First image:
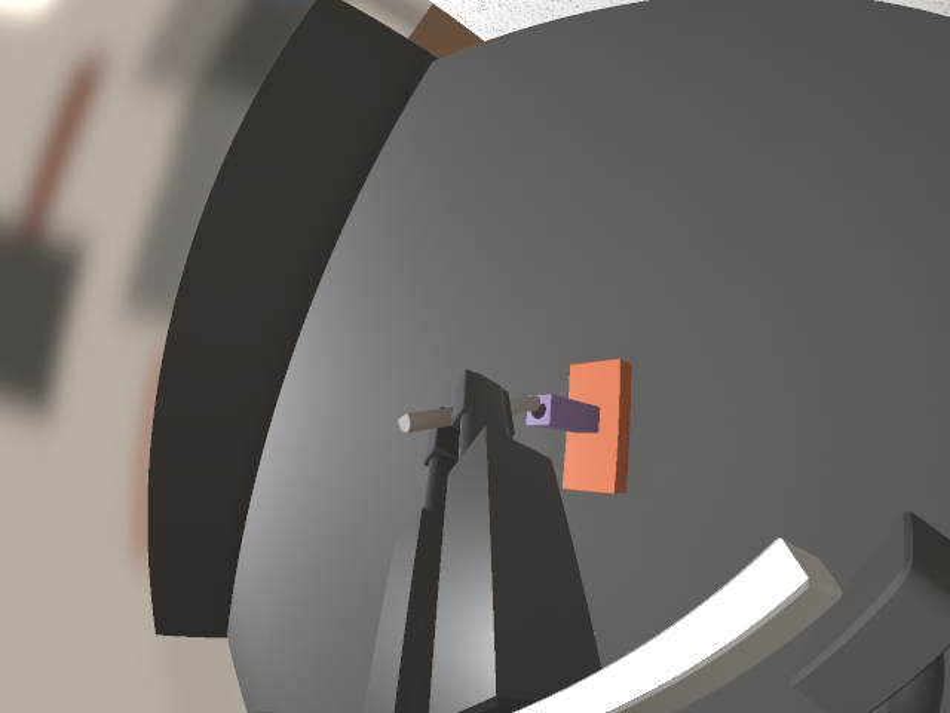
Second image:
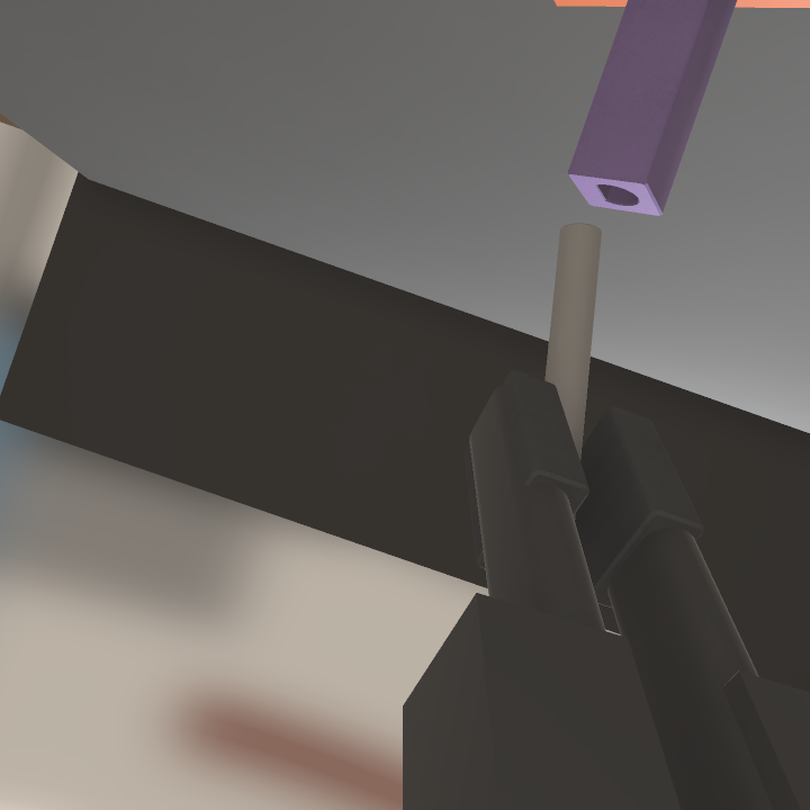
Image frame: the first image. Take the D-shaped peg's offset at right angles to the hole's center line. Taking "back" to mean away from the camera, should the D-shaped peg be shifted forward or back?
back

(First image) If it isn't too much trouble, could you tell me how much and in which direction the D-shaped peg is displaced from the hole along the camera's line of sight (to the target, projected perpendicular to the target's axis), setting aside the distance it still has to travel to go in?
4.0 mm toward the camera

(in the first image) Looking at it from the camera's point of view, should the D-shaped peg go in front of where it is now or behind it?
behind

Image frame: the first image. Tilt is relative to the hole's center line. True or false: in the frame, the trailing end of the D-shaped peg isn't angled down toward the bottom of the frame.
False

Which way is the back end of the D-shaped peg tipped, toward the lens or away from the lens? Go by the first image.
Toward the lens

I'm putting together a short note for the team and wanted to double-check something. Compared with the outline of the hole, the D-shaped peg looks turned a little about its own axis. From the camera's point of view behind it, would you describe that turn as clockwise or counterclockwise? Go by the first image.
Counterclockwise

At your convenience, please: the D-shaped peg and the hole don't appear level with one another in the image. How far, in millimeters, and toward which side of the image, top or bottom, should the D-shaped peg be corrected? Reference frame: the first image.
Toward the bottom, 3.1 mm
